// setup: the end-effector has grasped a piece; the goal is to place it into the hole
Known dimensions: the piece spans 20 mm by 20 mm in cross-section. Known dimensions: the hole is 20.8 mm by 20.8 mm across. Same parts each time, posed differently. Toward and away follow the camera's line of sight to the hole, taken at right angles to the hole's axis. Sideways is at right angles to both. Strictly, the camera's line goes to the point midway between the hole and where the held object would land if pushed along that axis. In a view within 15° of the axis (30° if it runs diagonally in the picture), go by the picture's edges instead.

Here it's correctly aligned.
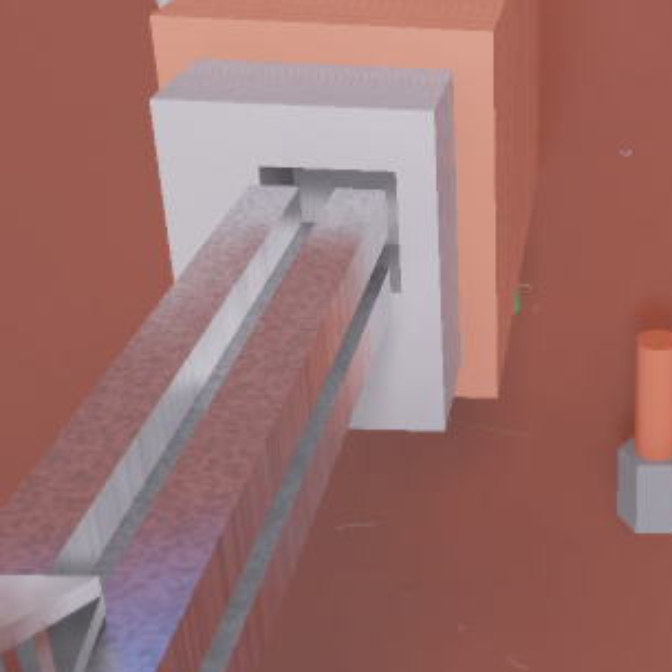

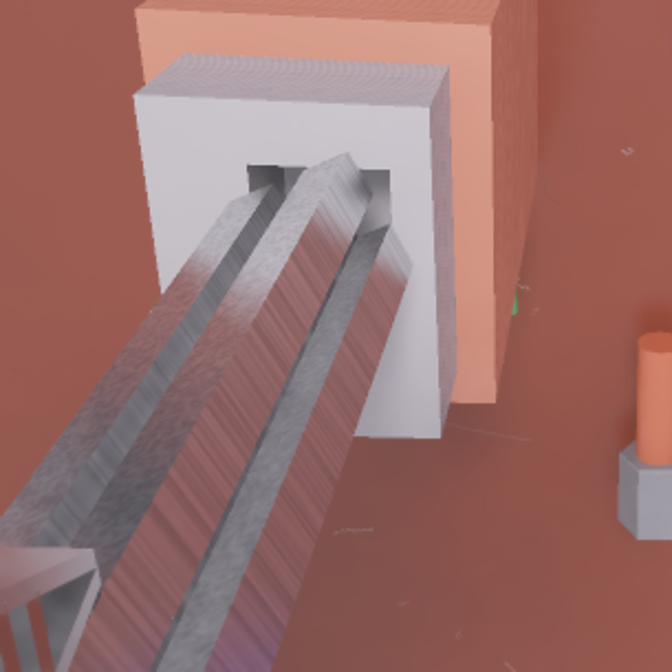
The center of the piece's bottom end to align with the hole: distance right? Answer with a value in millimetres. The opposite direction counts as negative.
0
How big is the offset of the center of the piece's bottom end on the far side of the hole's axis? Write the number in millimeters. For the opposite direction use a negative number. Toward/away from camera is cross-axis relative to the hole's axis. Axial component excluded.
0
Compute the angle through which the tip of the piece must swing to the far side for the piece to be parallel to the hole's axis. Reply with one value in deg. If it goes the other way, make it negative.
1
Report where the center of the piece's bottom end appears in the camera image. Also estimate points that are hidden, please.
(323, 233)

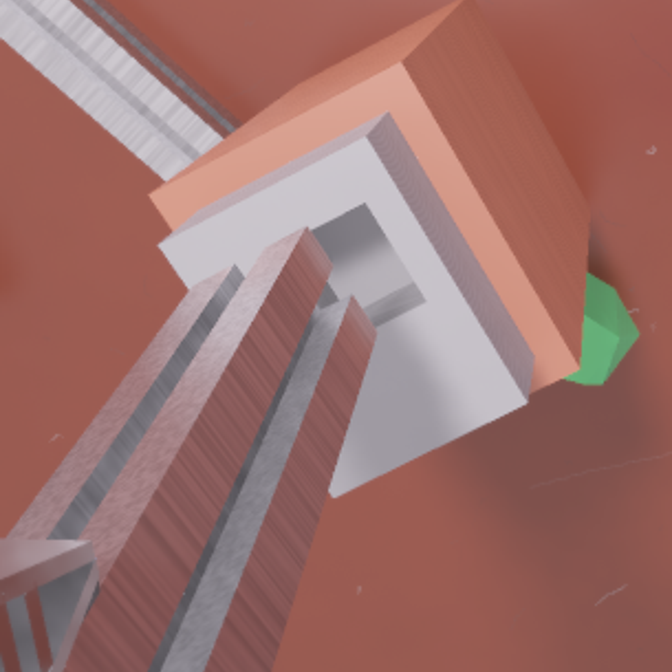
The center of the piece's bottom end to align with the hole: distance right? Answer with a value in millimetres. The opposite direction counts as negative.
3
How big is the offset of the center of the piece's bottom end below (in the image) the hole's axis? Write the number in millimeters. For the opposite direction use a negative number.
-5
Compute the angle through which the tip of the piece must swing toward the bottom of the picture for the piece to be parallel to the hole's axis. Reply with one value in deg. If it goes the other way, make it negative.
1
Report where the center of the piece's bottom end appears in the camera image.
(287, 309)

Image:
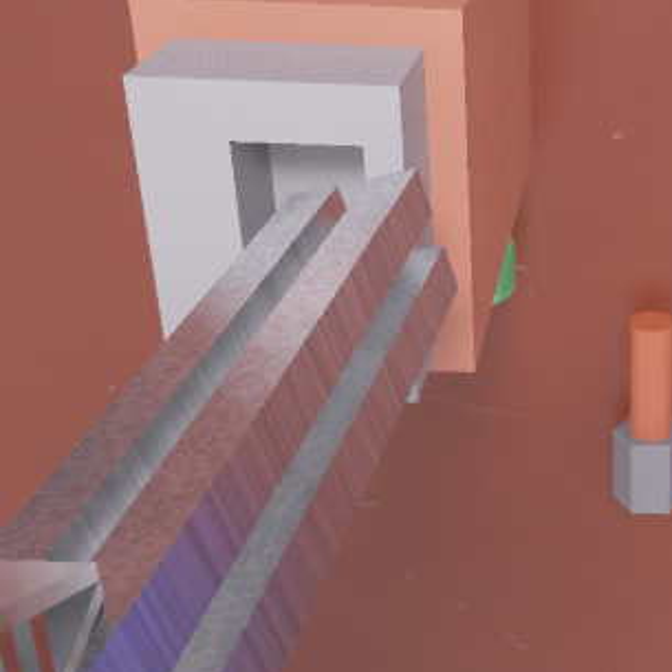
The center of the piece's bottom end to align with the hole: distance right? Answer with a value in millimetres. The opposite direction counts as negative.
-12
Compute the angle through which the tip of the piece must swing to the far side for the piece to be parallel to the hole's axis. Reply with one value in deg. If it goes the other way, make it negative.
3
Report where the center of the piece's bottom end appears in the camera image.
(376, 242)
